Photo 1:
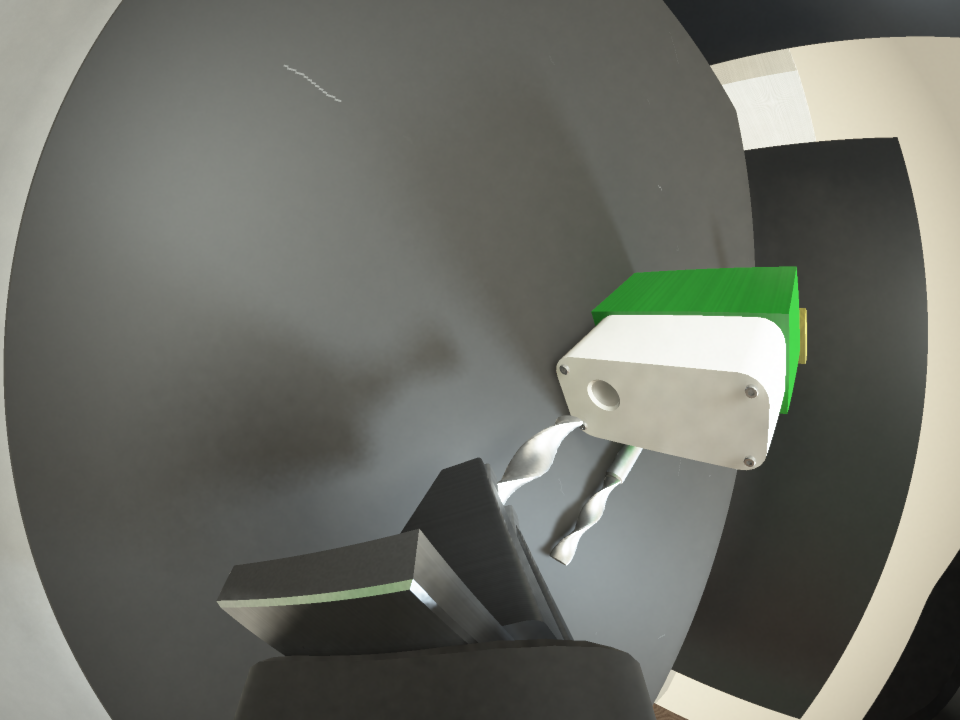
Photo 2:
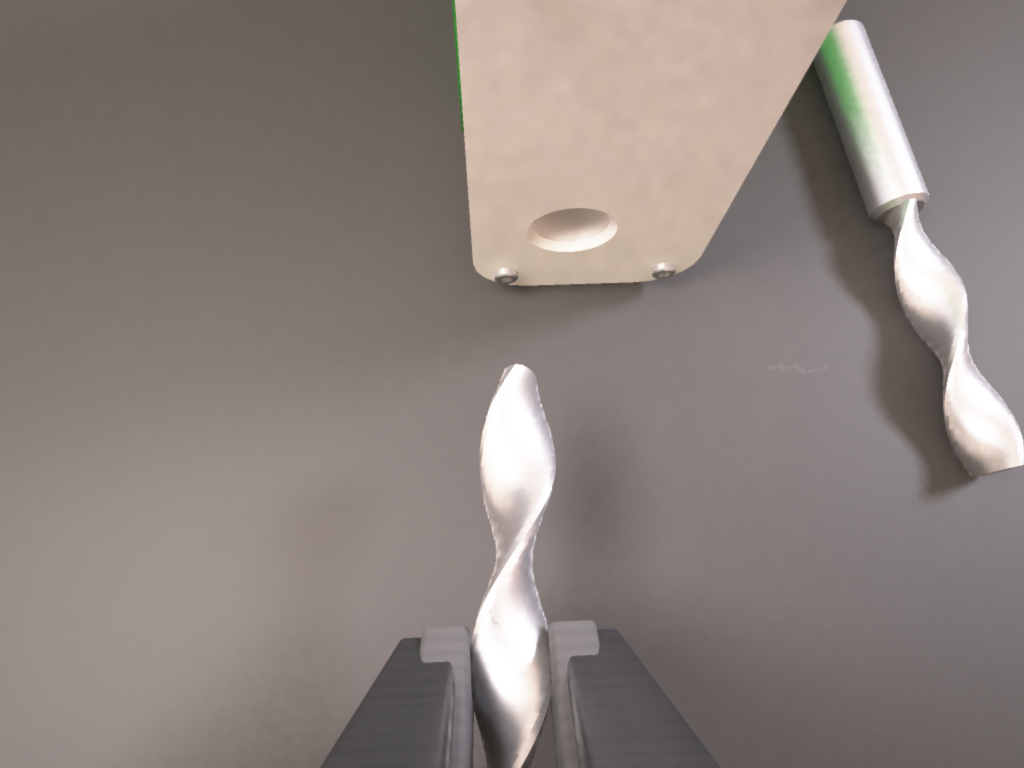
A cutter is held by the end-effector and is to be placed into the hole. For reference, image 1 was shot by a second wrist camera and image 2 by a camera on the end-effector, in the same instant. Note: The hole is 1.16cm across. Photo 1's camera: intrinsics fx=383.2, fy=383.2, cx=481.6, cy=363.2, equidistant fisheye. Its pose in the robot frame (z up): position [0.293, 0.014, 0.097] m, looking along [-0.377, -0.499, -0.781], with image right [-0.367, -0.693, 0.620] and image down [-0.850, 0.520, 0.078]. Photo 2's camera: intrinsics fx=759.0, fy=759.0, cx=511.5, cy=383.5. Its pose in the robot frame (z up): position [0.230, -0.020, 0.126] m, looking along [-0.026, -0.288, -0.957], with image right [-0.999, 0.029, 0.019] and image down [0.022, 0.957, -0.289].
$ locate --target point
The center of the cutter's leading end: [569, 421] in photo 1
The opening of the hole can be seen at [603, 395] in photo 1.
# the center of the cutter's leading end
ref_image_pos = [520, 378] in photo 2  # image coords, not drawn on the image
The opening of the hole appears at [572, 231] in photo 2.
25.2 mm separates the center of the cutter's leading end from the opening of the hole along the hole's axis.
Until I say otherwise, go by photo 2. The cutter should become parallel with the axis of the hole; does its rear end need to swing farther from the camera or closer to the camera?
Farther

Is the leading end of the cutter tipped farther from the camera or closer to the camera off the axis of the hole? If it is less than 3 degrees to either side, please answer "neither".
Farther

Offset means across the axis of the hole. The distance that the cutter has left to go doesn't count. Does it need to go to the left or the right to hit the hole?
right

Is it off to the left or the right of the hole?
left

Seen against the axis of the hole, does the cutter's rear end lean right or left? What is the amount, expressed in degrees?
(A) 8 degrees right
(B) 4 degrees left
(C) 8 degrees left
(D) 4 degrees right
B

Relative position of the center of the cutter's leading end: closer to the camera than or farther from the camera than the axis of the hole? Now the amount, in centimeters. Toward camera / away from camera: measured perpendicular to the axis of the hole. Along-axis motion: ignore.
0.63 cm closer

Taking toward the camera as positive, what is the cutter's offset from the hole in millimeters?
6.3 mm
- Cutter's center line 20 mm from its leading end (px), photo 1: [530, 462]
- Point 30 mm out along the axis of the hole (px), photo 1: [554, 450]
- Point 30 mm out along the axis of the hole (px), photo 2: [585, 420]
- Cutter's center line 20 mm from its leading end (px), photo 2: [515, 524]
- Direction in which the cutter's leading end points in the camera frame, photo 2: [0.03, -0.93, 0.37]
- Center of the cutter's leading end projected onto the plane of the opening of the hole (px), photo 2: [512, 215]
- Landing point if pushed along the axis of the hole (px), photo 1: [610, 375]

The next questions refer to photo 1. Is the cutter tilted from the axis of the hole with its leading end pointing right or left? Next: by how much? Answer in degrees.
0 degrees
